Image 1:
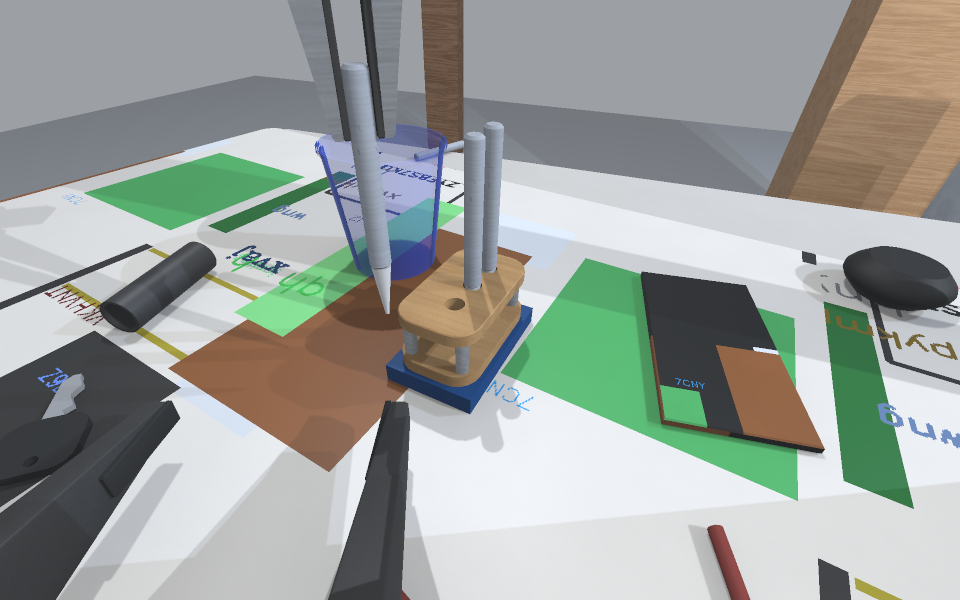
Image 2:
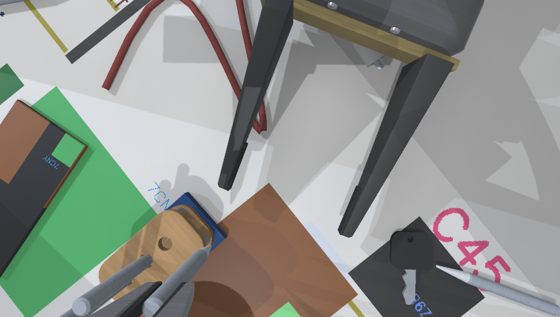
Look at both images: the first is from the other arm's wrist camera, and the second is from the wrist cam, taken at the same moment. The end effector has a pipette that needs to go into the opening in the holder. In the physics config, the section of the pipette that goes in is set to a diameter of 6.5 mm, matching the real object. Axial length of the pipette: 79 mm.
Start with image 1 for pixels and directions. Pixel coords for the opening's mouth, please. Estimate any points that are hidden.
[454, 304]

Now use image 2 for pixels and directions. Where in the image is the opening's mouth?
[165, 243]

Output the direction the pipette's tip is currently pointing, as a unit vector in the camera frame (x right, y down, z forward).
[0.02, 0.01, 1.00]

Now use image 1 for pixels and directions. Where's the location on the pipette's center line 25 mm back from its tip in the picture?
[379, 252]

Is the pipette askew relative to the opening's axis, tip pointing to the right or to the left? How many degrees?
0.0°

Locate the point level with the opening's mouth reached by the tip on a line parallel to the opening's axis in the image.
[388, 317]

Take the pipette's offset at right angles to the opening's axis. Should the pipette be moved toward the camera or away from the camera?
away from the camera

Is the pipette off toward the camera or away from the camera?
toward the camera

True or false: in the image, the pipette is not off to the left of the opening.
False

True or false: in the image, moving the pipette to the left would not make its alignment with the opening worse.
False

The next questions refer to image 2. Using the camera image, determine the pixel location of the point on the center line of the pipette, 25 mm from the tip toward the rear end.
[198, 259]

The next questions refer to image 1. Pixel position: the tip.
[387, 313]

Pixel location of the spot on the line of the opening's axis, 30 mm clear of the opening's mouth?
[453, 233]

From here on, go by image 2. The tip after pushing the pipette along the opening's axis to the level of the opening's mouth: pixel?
[211, 244]

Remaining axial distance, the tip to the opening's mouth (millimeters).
2.2 mm

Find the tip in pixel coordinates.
[210, 245]
